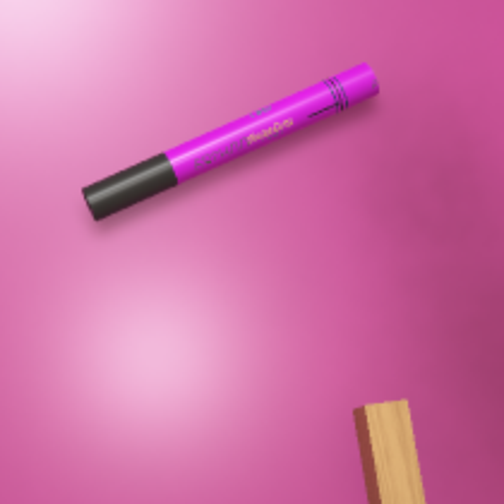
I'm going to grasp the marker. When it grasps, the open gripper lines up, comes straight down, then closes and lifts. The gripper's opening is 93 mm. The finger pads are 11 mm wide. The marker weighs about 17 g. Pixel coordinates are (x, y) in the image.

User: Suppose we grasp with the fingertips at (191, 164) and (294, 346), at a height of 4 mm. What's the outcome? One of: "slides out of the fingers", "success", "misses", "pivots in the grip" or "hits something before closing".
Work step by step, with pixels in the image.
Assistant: Way in: a finger hits the marker at (201, 150).
Answer: hits something before closing
